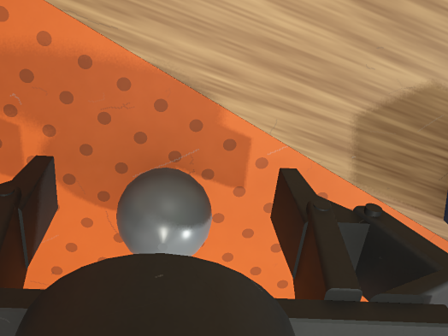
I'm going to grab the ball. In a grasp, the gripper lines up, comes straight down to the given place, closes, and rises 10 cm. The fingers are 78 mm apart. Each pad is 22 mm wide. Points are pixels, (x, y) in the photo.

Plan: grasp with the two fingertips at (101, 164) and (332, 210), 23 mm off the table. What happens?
It slips out as the fingers close.
